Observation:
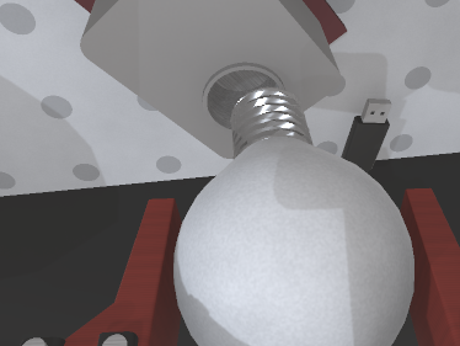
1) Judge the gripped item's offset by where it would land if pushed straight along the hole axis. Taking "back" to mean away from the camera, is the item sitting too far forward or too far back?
too far back
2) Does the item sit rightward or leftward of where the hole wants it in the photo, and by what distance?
Rightward, 7.0 mm
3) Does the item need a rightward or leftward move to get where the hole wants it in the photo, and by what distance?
Leftward, 7.0 mm
